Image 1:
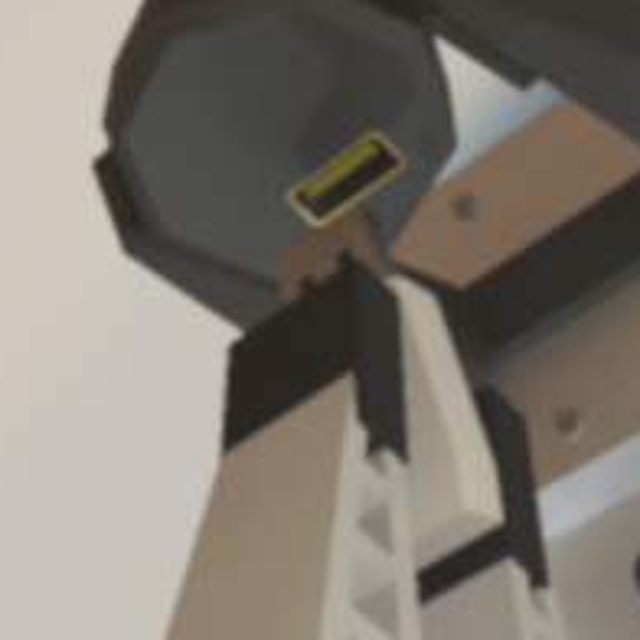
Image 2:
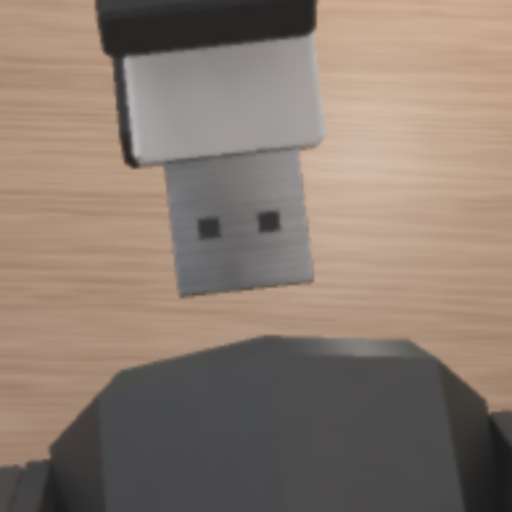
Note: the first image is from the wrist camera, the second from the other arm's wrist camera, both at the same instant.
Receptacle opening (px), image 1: [346, 179]
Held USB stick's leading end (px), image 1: [325, 237]
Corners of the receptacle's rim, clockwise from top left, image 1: [289, 196], [375, 133], [403, 162], [318, 224]
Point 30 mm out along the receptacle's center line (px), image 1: [352, 349]
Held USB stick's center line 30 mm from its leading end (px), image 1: [399, 470]
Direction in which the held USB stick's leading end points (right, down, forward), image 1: [-0.23, -0.80, 0.55]
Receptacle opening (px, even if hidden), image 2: [295, 367]
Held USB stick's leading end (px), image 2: [245, 290]
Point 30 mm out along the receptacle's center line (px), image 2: [255, 65]
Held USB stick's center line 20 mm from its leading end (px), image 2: [220, 67]
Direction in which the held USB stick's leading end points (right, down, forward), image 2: [0.11, 0.99, -0.13]
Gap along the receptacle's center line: 7.4 mm
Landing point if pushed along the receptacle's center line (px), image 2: [255, 370]
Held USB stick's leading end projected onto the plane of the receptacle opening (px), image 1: [324, 199]

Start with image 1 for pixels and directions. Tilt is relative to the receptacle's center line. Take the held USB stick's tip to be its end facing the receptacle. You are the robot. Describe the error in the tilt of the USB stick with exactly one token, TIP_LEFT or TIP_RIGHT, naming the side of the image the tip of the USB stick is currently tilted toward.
TIP_LEFT

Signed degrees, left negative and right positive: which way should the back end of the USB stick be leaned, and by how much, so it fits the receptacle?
-13°

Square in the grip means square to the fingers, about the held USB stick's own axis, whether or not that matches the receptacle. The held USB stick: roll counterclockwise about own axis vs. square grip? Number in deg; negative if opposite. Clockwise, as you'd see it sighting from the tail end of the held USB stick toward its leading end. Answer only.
0

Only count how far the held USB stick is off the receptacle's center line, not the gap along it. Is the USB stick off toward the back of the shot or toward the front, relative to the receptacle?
Toward the back

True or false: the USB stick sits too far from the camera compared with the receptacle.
True

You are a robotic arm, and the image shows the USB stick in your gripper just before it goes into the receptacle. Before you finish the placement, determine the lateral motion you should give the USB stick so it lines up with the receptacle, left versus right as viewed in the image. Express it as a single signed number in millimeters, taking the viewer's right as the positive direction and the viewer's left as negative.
+2.5 mm

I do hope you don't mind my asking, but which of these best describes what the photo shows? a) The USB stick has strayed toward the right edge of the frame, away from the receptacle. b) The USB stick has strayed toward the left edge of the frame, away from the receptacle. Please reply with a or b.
b

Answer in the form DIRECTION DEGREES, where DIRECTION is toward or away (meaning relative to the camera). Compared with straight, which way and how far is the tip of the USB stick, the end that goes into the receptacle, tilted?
toward 17

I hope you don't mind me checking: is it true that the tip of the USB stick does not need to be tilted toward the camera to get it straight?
Yes
